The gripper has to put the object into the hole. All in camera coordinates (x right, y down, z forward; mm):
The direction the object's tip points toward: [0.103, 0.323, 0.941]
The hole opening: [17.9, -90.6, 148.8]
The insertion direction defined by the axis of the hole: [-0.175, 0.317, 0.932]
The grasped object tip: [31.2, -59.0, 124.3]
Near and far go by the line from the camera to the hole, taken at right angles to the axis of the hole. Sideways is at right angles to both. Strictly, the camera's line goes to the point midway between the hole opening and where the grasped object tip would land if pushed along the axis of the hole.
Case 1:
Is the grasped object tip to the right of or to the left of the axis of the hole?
right

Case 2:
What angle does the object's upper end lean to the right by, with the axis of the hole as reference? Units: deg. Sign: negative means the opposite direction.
-15

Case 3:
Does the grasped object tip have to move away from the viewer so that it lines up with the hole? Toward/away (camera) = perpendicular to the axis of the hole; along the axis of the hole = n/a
yes
